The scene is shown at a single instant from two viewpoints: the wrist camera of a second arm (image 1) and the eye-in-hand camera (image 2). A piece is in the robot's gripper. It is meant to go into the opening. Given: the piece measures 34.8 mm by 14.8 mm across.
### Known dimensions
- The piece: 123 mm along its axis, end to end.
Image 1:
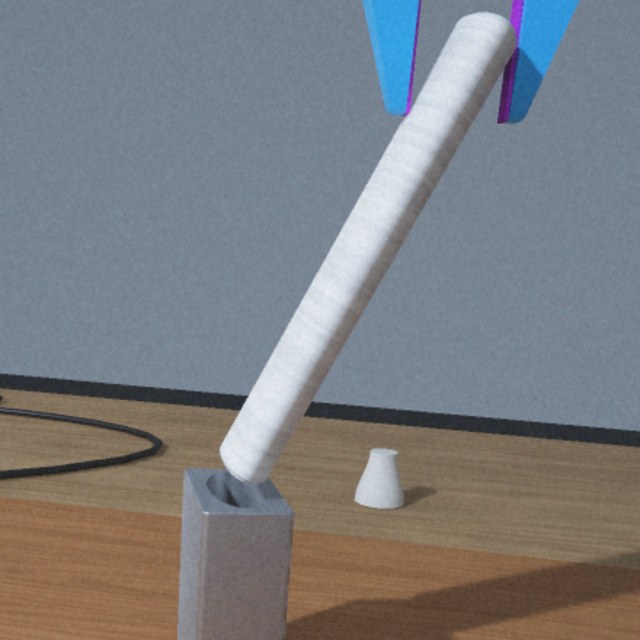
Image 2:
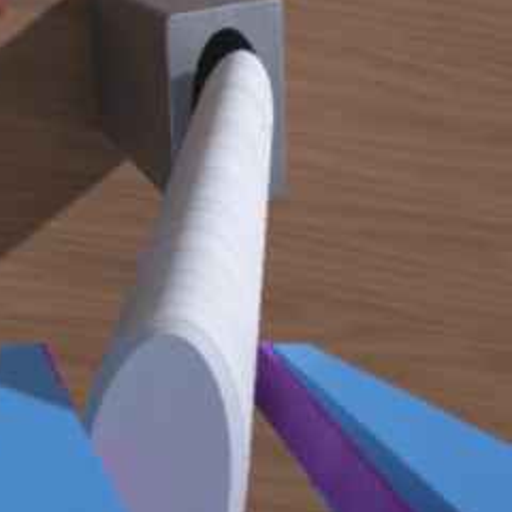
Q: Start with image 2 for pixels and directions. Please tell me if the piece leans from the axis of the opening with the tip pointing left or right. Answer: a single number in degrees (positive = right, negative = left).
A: 26
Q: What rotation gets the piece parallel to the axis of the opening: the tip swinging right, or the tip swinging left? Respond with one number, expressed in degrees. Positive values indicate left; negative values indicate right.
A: 26
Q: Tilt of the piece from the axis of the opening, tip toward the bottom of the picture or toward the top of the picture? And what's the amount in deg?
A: 0°
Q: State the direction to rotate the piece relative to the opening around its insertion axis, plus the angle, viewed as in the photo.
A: counterclockwise, 10°
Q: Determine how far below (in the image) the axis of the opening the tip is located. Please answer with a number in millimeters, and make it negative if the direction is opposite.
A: 3.3
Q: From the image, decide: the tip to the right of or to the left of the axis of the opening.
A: Left
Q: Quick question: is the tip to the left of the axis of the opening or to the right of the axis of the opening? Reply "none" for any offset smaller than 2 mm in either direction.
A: none
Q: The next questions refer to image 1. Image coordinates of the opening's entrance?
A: (235, 489)
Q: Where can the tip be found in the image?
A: (241, 465)
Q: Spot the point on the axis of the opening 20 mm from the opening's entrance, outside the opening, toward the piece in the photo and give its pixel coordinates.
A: (239, 416)
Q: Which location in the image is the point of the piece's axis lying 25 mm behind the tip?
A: (286, 386)
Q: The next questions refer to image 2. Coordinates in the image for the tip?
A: (231, 132)
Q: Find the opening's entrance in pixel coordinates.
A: (228, 109)
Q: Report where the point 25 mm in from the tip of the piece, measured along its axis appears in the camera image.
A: (223, 169)
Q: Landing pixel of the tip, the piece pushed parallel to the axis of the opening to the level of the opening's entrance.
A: (219, 124)
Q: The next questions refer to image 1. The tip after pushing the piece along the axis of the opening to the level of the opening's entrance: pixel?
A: (240, 486)
